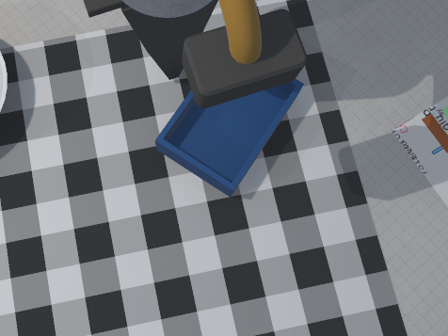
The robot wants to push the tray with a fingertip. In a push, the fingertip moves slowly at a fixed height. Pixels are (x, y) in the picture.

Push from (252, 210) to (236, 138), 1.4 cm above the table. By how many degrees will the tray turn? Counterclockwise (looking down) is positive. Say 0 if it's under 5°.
-18
